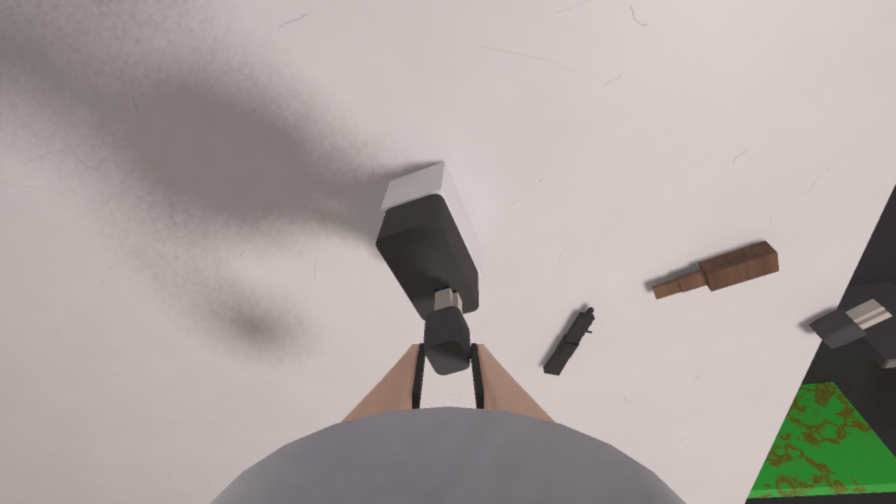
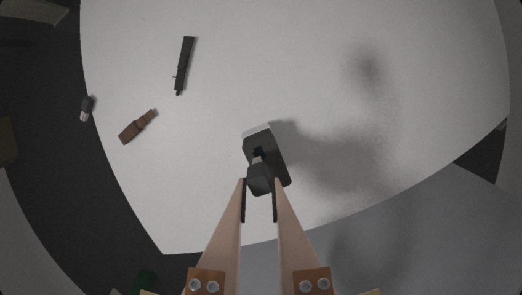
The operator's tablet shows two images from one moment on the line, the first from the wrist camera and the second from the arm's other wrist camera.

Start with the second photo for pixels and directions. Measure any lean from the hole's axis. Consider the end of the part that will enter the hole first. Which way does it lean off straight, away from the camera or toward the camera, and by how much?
Toward the camera, 6°
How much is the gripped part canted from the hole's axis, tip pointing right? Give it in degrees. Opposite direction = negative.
+4
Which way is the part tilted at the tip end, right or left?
Right
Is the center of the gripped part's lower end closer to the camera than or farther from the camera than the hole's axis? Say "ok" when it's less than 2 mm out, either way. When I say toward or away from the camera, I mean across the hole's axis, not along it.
farther
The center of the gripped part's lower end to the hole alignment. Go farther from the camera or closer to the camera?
closer
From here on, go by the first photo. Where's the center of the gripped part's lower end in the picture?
(447, 299)
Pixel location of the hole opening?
(446, 297)
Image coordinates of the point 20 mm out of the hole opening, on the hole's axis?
(443, 331)
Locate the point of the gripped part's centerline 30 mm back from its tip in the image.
(447, 351)
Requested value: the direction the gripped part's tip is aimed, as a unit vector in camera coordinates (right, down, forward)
[0.00, -0.52, 0.86]
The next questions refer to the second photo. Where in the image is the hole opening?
(259, 153)
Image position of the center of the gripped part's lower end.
(259, 163)
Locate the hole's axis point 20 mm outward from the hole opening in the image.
(261, 161)
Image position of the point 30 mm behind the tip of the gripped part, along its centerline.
(259, 183)
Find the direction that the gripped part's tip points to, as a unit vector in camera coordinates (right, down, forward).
[-0.01, -0.40, 0.92]
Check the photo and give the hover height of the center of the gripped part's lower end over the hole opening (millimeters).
8 mm
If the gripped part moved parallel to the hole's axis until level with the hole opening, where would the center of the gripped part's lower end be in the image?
(258, 159)
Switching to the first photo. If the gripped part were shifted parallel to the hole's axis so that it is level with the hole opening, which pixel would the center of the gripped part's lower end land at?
(448, 287)
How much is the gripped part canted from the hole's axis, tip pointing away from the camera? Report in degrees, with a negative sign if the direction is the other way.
+7
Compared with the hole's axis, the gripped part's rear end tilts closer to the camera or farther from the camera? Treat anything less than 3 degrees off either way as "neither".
closer
